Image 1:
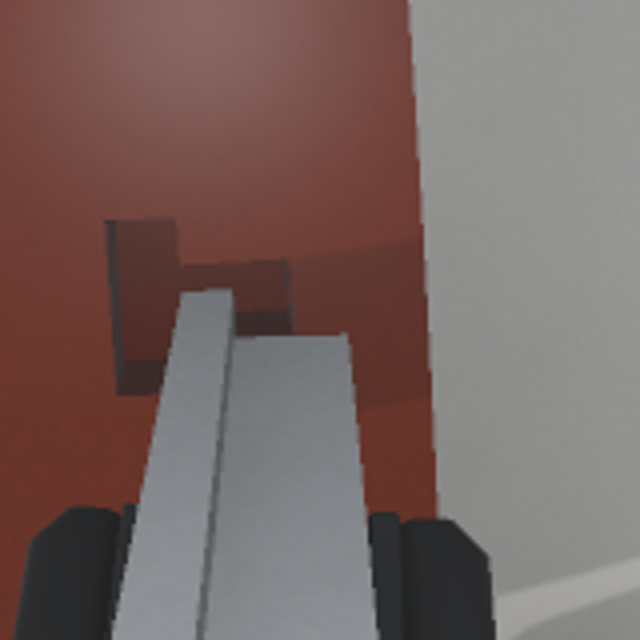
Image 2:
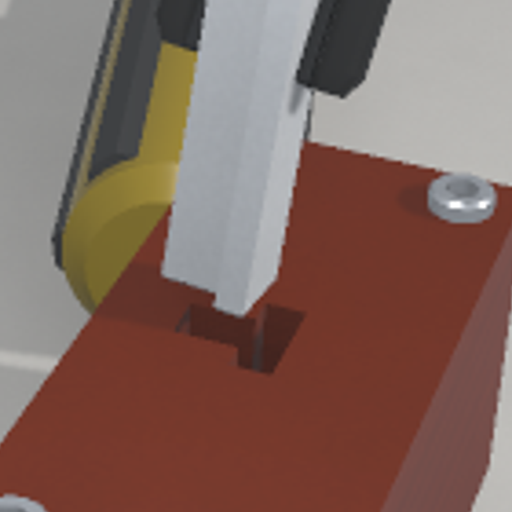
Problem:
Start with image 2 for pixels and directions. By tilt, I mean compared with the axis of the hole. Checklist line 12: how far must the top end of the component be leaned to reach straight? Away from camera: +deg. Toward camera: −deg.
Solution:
-7°

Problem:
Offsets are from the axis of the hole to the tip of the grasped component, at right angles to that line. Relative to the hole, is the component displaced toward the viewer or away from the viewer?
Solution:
Away from the viewer

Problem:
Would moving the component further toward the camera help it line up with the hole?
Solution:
Yes

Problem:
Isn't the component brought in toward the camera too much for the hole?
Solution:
No

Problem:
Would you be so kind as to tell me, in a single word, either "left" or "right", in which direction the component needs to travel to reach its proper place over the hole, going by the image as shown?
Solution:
right

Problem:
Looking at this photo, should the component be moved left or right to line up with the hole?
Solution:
It should be moved right.

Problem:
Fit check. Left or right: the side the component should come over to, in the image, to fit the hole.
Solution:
Right

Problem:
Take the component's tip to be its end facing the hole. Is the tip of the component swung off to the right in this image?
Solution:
No.
